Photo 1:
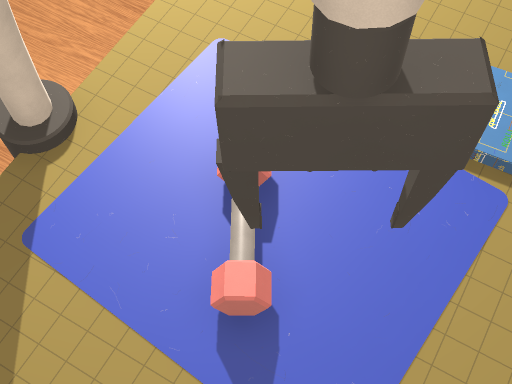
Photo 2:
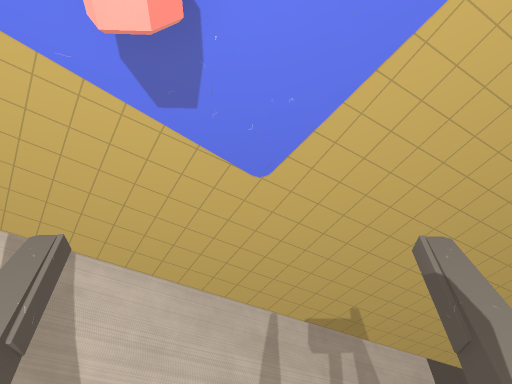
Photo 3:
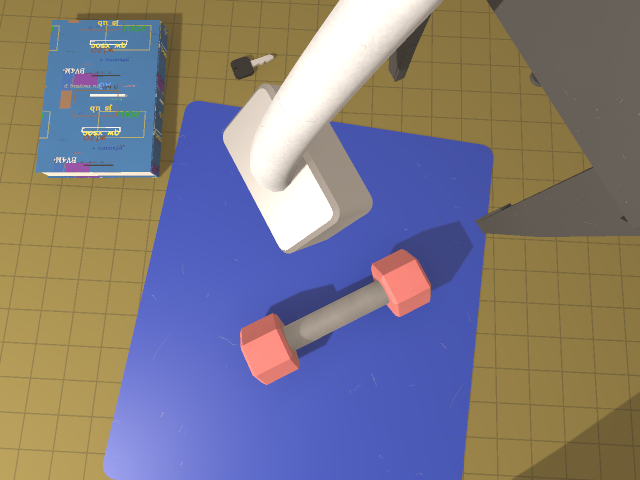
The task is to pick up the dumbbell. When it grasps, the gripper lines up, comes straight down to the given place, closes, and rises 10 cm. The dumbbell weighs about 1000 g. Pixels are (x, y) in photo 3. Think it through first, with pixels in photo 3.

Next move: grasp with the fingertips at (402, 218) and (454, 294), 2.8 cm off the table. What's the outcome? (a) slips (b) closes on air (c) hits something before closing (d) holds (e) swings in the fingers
Way in: clear.
Between the pads: nothing. They close 1.1 cm to the side of it.
Answer: b
